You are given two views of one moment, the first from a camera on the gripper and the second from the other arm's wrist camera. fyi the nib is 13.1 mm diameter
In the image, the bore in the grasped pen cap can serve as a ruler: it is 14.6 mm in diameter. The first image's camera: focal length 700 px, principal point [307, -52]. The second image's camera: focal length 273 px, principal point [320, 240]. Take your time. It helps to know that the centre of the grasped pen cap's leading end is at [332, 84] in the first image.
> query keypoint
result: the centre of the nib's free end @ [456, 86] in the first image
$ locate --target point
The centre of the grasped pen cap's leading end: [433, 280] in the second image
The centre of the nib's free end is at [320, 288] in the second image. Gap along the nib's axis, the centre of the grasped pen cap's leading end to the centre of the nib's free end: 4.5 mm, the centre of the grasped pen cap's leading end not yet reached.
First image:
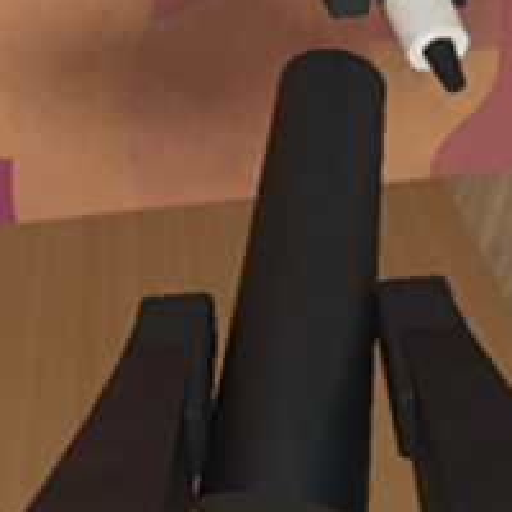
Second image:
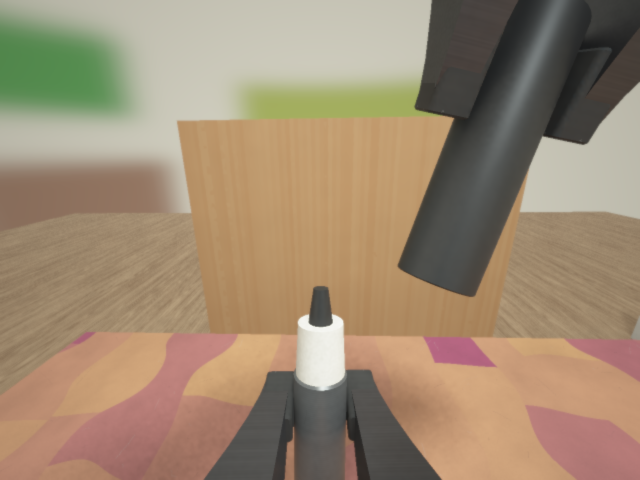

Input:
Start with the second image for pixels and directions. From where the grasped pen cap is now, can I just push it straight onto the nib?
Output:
No. Tilt the grasped pen cap's tail end 18 degrees to the left and 4 degrees toward the viewer, pivoting on its leading end. Move the grasped pen cap 26.5 mm to the left and 3.6 mm away from the viewer. Then guide it straight on.

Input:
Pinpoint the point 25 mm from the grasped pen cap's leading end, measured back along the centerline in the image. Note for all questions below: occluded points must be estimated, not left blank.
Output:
[476, 172]

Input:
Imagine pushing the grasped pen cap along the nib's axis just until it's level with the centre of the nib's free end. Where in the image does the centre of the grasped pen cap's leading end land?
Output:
[432, 300]

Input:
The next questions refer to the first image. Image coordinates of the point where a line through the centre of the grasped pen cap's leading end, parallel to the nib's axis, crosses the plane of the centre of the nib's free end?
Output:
[326, 63]

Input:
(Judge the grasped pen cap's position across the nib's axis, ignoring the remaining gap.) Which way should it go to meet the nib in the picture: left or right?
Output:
Right
